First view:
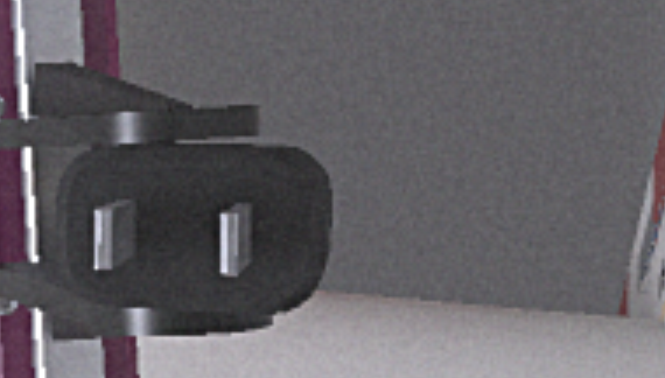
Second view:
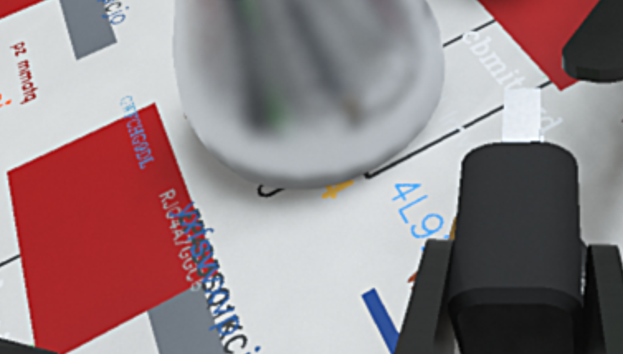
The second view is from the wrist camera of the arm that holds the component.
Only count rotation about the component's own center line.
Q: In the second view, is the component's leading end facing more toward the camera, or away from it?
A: Away

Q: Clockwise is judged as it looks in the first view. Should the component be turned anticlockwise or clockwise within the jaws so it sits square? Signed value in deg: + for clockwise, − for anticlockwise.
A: -5

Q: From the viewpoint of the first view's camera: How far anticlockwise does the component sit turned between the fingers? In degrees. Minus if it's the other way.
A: -5
